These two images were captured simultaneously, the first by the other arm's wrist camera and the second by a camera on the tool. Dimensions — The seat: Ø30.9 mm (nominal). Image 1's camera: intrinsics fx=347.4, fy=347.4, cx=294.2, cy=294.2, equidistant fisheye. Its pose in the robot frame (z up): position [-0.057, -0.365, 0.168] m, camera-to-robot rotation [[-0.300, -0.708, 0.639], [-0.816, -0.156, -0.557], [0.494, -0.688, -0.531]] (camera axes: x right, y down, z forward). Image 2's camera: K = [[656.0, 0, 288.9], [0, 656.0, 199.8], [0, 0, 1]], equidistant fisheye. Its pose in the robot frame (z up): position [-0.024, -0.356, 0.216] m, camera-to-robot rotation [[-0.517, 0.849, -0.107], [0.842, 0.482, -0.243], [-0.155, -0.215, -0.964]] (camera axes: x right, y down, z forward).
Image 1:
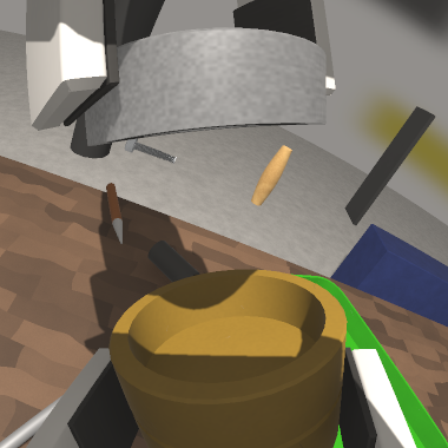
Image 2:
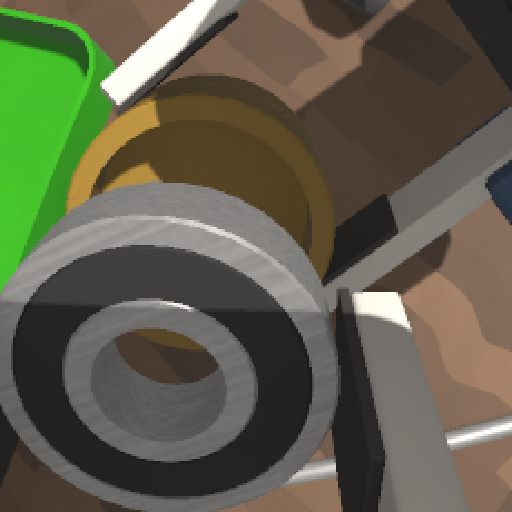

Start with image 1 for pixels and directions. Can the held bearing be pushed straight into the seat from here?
Yes. It's lined up and straight, so push it straight in.
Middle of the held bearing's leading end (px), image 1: (206,129)
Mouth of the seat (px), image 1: (225,316)
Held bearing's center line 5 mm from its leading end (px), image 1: (204,91)
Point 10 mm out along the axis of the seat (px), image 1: (217,255)
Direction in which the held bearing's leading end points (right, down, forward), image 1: [0.02, 0.89, 0.46]
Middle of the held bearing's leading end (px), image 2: (171,334)
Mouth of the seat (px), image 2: (197,232)
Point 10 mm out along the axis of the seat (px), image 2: (189,262)
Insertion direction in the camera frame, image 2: [-0.04, -0.31, 0.95]
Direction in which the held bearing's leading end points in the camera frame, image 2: [-0.04, -0.30, 0.95]
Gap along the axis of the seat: 27.6 mm
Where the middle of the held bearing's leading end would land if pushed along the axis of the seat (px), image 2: (197,233)
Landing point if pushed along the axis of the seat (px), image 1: (225,315)
